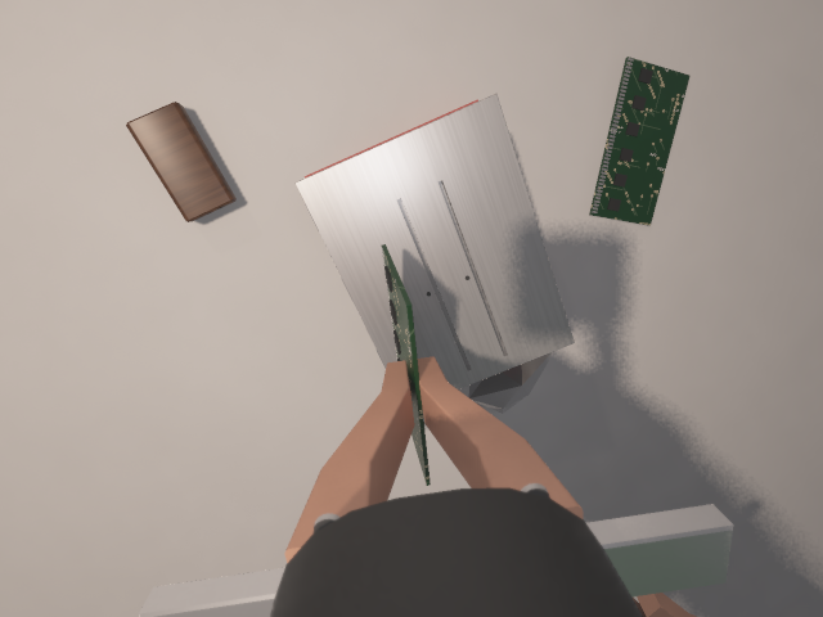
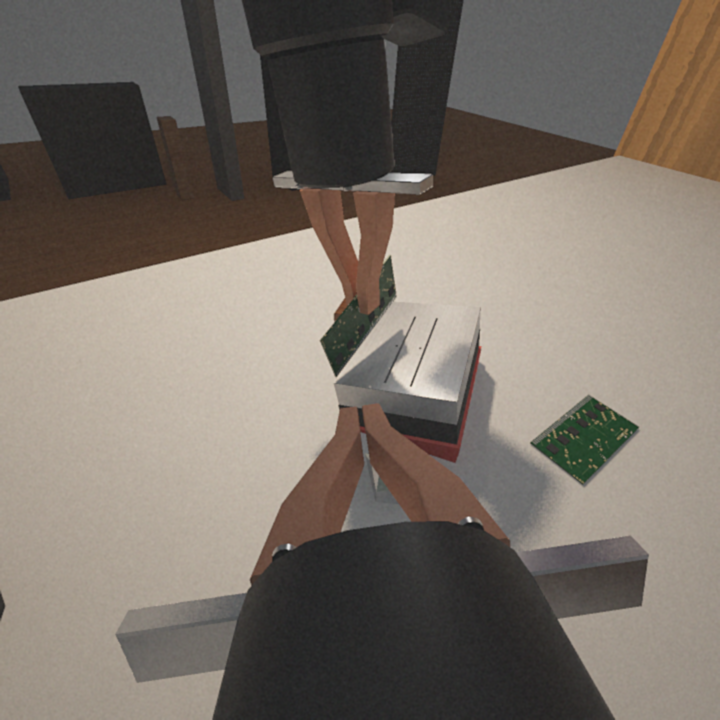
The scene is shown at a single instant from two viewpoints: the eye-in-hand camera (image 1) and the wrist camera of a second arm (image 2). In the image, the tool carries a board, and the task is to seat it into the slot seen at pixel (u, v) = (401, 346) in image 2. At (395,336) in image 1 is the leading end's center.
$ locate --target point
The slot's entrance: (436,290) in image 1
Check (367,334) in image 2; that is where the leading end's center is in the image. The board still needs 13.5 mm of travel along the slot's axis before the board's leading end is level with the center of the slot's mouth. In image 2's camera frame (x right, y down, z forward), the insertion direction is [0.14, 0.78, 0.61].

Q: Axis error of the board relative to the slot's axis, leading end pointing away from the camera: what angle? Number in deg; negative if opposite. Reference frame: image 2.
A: 16.5
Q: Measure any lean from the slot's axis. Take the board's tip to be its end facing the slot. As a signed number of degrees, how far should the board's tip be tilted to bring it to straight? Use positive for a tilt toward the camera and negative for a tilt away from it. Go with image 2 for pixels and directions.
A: +16.5°
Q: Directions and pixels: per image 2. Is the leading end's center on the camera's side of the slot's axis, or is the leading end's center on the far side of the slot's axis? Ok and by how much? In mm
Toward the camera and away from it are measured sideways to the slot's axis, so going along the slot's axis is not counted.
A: Far side, 1.8 mm
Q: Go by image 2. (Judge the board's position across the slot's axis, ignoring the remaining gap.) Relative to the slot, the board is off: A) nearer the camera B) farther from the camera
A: B
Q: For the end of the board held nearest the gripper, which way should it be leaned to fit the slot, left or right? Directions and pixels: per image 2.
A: right
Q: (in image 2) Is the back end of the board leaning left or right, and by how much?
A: Left, 2.7°
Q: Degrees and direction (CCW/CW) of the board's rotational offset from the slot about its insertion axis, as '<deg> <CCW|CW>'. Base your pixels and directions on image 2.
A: 15.4 CW
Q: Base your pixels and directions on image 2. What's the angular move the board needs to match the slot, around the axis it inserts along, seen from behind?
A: 15.4 degrees counterclockwise
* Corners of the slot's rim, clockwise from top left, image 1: (398,203), (402,202), (470,366), (466,368)
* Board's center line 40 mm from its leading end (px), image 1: (418,403)
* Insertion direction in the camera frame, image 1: [-0.06, -0.32, 0.95]
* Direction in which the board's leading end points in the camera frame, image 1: [-0.22, -0.52, 0.82]
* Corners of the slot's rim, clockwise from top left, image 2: (413,317), (416,317), (386,381), (384,381)
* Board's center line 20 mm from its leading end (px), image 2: (363,317)
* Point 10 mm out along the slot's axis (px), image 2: (400,335)
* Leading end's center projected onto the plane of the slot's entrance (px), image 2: (370,349)
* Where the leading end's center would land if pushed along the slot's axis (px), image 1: (394,325)
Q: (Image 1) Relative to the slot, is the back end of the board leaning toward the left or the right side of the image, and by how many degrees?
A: Toward the right side, 6.3 degrees
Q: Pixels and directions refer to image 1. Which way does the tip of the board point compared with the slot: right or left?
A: Left
